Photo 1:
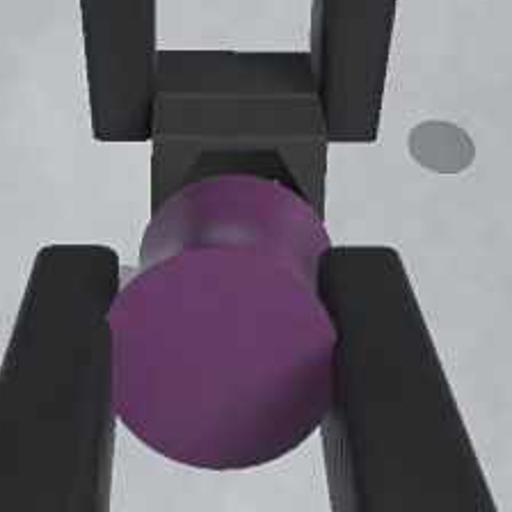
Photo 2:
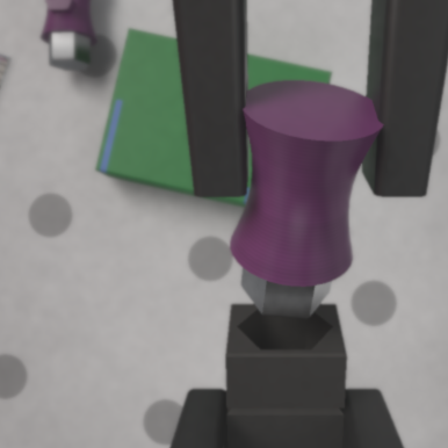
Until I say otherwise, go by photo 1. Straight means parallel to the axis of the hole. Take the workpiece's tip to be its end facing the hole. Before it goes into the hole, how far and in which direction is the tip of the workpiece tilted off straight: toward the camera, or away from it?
13.9° away from the camera
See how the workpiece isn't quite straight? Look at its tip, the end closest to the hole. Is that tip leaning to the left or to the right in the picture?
Right
